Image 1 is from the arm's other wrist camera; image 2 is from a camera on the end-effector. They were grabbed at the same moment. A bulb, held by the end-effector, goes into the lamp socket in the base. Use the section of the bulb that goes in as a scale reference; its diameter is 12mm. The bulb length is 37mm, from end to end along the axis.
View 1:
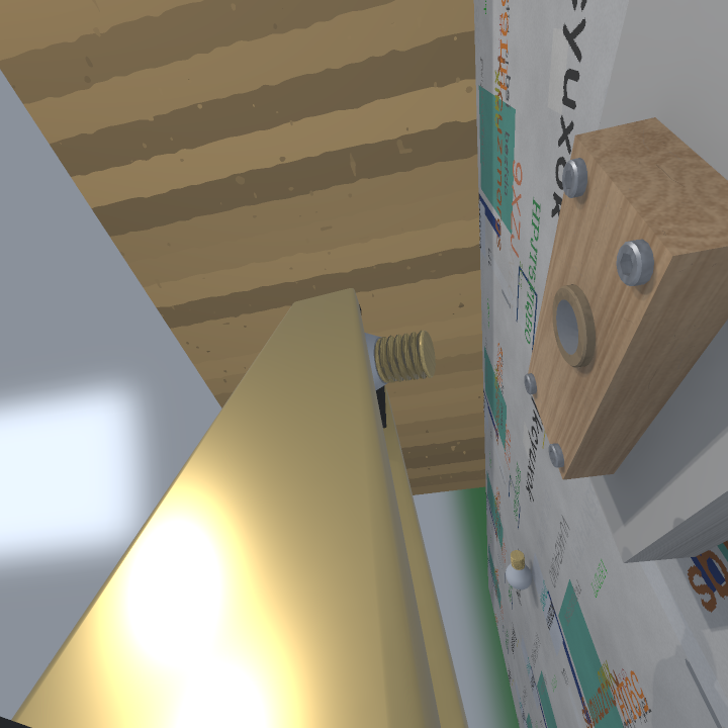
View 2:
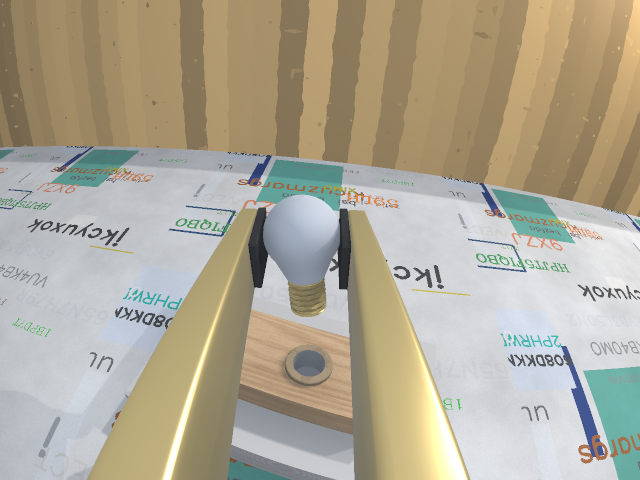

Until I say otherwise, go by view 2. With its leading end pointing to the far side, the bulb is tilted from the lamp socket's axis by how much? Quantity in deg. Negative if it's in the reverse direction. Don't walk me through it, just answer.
-13
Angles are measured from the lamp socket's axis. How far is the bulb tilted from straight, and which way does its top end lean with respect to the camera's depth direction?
13 degrees, top end away from the camera
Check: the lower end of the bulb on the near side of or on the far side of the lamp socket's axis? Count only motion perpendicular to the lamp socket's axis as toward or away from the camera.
Far side
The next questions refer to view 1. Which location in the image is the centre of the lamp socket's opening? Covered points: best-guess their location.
(566, 327)
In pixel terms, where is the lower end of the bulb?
(429, 353)
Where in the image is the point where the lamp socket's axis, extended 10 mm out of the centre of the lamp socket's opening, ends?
(521, 334)
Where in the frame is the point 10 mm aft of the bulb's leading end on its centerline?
(390, 359)
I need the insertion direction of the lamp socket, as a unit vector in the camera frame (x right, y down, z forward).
[0.98, -0.16, -0.13]
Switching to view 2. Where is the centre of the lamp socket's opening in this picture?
(309, 363)
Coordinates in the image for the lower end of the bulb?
(308, 307)
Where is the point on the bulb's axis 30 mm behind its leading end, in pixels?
(300, 220)
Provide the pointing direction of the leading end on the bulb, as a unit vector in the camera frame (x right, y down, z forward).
[0.06, 0.92, 0.40]
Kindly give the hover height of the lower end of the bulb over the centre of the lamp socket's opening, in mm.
31.0 mm
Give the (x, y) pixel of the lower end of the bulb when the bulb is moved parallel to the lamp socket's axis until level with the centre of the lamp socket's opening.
(304, 360)
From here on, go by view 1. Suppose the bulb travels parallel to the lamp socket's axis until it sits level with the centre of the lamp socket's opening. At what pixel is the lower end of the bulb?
(564, 331)
